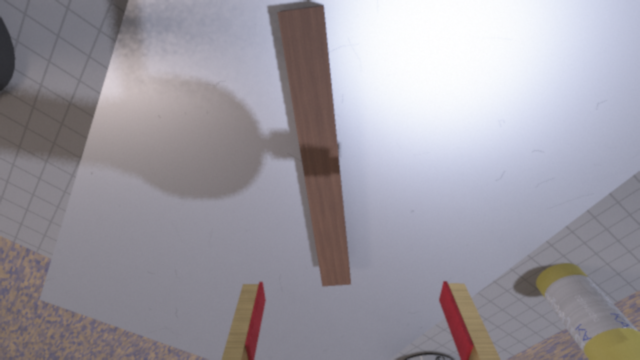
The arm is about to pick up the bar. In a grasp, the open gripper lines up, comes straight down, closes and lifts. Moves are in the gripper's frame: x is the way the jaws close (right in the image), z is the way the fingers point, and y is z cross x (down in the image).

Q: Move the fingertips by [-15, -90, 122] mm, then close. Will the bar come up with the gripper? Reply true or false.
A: true

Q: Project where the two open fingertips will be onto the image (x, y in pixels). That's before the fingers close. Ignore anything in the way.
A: [258, 34] and [380, 32]

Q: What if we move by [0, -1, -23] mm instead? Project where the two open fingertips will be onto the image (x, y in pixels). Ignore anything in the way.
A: [254, 337] and [460, 337]

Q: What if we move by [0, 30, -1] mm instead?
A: [271, 335] and [430, 335]

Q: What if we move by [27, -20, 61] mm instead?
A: [325, 179] and [461, 177]

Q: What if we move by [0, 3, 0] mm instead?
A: [265, 294] and [439, 294]
